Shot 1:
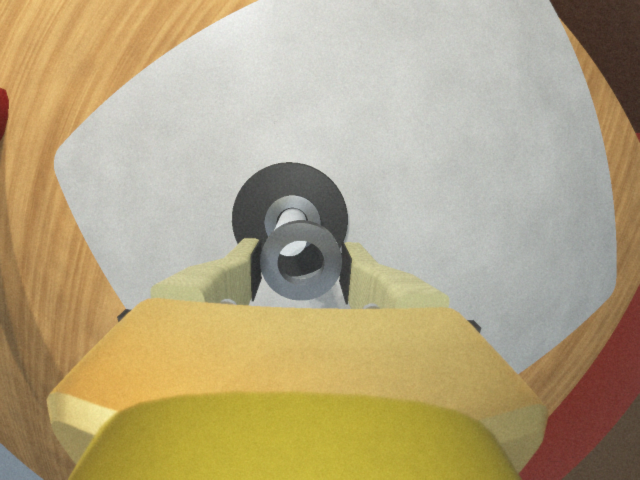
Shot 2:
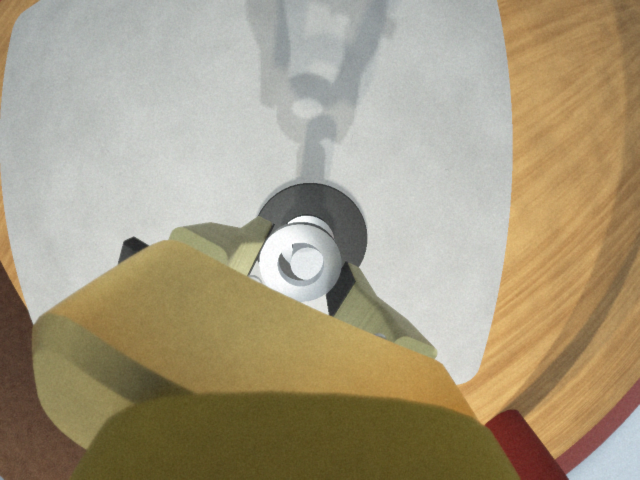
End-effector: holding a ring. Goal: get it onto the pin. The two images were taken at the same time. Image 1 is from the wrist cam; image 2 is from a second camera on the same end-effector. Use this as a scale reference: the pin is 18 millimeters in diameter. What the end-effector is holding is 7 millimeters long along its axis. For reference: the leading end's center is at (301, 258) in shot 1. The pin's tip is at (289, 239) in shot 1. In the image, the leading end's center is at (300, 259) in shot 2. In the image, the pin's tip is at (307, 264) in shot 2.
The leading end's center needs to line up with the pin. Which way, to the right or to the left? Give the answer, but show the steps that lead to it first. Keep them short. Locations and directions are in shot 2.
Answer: Leading end at (300, 259), pin at (307, 264)
Gap along the axis ≈ 15.6 mm
Pushed straight on, it lands at (301, 250)
Its miss has a component of 6.5 px to the left
Scale that way ≈ 1.91 px/mm
Offset = 6.5 / 1.91 = 3.4 mm
So: right
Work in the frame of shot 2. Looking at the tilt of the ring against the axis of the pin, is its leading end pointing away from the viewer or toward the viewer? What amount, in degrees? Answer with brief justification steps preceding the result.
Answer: If it were straight, the ring would be seen about 18° from end-on
It's seen about 18° from end-on
Its tail end leans 18 - 18 = 0°
So: 0°
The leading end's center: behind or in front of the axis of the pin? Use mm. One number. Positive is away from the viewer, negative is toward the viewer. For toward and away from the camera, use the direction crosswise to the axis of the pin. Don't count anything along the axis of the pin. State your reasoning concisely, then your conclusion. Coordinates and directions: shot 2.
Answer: Shot 2: leading end at (300, 259), pin at (307, 264)
Shot 1: leading end at (301, 258), pin at (289, 239)
Let g be the gap along the axis, d the offset away from shot 2's camera, and s the offset to the right in shot 2
s ≈ -3.4 mm
In shot 2 it looks -2.1 mm out along the axis: 0.33 g + 0.94 d + 0.03 s = -2.1
In shot 1 it looks 7.6 mm out along the axis: 0.25 g - 0.76 d + 0.59 s = 7.6
Solving: g = 15.5 mm, d = -7.6 mm
So: -7.6
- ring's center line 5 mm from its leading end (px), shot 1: (301, 261)
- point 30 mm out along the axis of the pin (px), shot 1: (285, 257)
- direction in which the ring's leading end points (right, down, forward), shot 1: [-0.05, -0.25, 0.97]
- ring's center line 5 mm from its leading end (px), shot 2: (300, 263)
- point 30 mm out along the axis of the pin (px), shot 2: (308, 286)
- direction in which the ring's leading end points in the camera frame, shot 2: [-0.05, -0.25, 0.97]
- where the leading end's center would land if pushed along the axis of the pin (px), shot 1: (301, 249)
